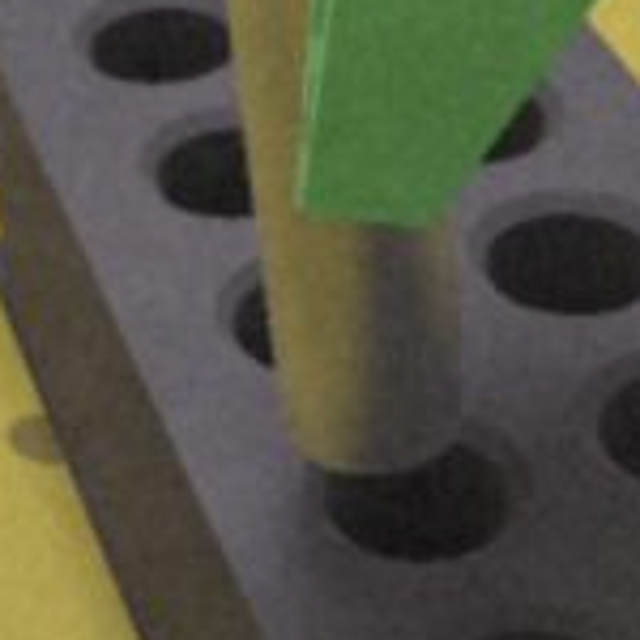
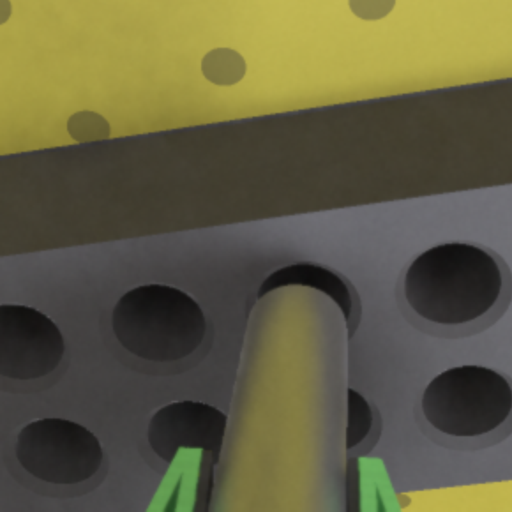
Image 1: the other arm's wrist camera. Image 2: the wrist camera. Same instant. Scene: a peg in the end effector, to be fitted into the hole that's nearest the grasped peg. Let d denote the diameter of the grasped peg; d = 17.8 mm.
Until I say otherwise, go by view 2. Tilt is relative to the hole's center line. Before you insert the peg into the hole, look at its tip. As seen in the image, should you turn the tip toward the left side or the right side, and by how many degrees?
The left side, 2 degrees
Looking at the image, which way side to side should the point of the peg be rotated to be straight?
Left
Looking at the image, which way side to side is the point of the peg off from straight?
Right
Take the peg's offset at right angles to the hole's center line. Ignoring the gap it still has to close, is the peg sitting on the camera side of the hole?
Yes
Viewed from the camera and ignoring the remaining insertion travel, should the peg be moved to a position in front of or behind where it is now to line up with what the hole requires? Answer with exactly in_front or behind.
behind
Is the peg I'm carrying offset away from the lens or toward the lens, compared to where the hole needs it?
It's offset toward the lens.
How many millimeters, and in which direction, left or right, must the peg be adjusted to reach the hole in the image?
1.1 mm, right
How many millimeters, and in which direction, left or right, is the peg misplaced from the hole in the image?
1.1 mm, left
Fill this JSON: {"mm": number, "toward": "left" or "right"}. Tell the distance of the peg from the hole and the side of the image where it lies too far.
{"mm": 1.1, "toward": "left"}
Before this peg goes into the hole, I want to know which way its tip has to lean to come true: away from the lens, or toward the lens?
Toward the lens
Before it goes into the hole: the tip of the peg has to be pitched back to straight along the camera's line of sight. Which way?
Toward the lens
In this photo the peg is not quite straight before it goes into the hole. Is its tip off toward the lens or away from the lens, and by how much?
Away from the lens, 5°
